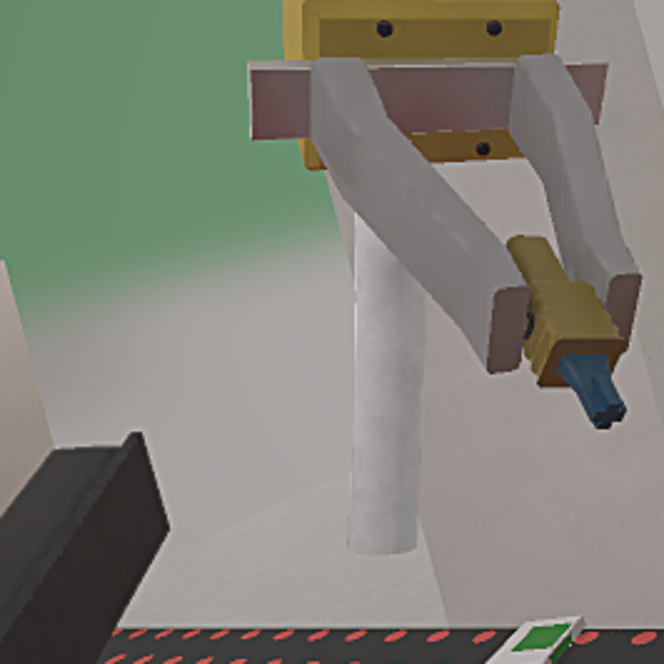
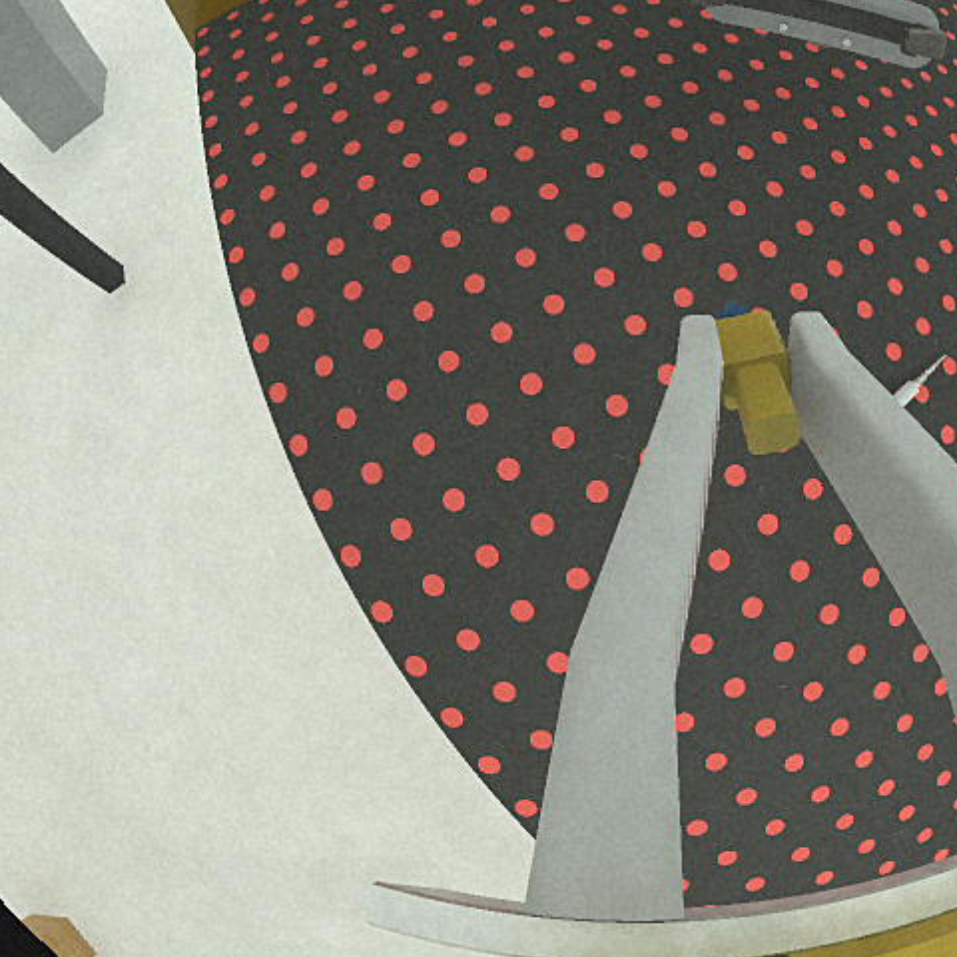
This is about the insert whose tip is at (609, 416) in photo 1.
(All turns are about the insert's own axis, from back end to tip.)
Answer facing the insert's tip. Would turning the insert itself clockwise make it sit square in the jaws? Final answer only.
No

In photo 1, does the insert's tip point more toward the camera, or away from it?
Toward

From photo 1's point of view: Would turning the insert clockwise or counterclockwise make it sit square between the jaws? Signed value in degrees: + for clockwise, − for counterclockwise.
-11

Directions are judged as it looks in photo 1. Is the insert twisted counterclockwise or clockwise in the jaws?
Clockwise
